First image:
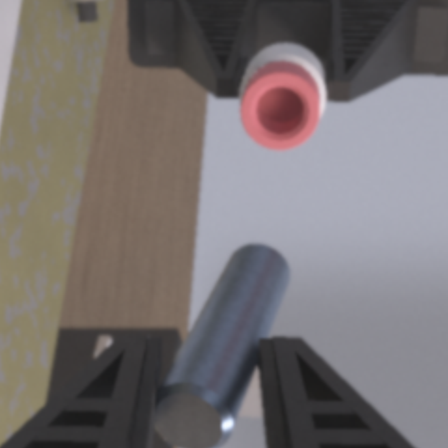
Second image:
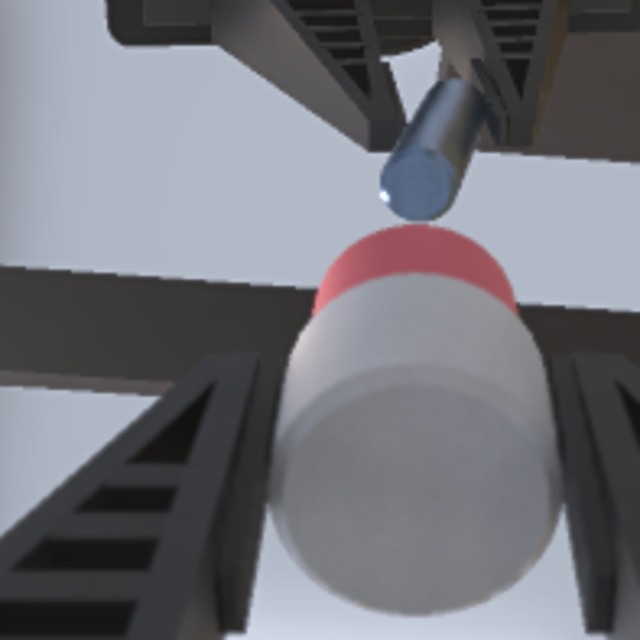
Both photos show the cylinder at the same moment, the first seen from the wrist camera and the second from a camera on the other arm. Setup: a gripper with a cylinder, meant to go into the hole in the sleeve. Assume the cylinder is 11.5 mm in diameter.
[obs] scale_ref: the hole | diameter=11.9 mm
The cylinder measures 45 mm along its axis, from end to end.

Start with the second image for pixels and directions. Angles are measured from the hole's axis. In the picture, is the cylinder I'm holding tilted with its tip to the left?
Yes
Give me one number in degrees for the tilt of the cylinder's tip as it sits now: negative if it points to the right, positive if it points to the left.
+8°
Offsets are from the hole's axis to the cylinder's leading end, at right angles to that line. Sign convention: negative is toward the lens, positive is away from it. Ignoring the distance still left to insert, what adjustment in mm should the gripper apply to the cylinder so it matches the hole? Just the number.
-11.8
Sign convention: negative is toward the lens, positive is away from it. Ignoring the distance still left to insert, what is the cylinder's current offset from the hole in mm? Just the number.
11.8
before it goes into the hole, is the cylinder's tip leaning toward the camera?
yes
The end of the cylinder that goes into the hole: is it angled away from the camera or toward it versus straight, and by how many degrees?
Toward the camera, 3°
